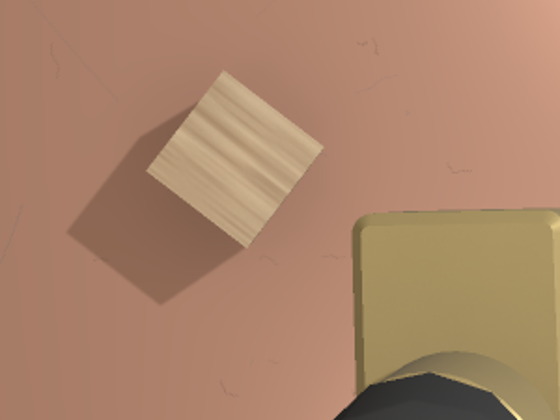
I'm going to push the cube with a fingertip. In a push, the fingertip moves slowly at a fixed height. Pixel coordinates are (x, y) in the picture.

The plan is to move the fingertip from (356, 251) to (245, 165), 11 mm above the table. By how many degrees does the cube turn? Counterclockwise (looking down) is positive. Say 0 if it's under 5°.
0
